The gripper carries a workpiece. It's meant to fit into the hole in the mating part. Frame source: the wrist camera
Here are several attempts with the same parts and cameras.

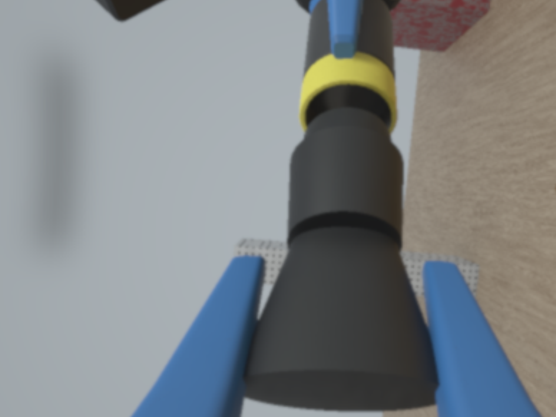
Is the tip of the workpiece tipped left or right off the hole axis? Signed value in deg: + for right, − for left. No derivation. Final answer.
0

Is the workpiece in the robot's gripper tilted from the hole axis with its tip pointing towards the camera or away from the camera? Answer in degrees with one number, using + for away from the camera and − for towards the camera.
0

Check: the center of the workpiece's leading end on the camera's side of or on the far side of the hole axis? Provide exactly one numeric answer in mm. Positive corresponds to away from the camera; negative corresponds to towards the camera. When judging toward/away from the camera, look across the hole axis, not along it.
0.0
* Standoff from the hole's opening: 7.9 mm

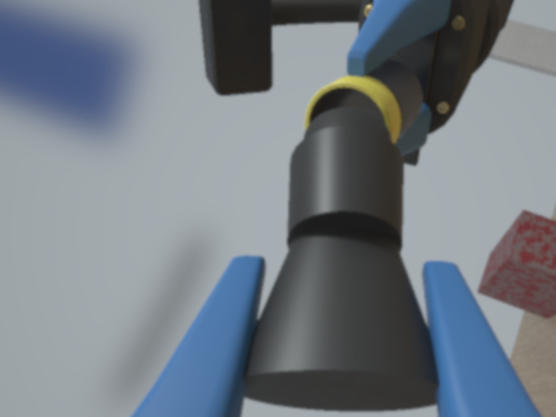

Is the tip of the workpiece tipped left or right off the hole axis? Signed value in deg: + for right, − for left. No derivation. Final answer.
-16

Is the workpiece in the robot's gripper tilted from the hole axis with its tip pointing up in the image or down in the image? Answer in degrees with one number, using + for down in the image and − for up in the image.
-27

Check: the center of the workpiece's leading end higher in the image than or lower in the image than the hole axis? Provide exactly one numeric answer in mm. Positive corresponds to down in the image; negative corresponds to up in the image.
-1.1
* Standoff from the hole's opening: 13.3 mm

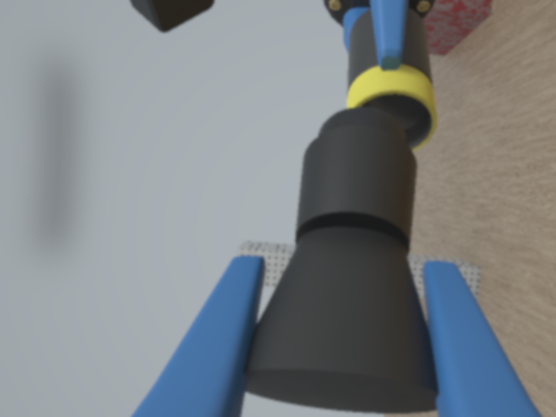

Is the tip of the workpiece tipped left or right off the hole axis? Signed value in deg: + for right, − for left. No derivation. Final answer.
4

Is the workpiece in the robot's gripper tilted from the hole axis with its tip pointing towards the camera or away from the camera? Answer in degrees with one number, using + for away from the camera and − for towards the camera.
-1

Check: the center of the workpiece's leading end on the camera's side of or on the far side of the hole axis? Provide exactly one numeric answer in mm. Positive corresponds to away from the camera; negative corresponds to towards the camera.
-10.5
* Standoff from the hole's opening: 15.9 mm

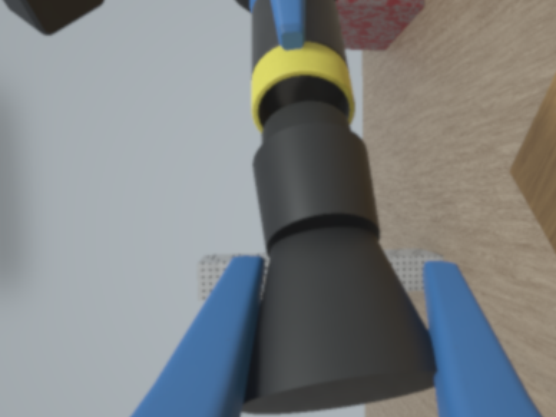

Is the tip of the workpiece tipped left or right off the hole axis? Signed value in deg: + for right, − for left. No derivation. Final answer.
-3

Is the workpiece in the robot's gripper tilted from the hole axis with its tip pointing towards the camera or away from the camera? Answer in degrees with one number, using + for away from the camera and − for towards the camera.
-5

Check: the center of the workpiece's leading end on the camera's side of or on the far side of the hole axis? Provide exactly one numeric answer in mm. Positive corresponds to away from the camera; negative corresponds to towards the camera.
2.7
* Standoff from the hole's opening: 4.3 mm

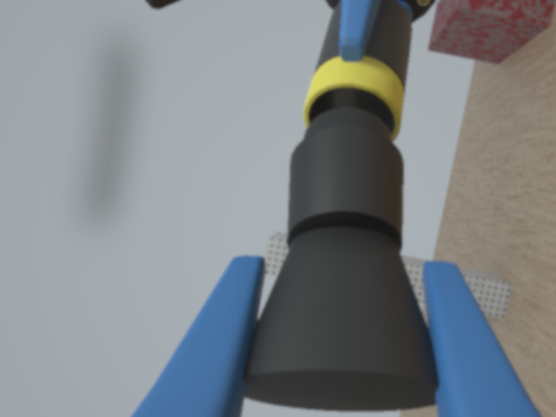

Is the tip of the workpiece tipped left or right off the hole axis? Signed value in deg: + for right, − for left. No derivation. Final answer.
-7

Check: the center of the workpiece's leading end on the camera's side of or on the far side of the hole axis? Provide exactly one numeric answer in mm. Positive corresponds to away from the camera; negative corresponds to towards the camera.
-0.2
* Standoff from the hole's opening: 6.9 mm
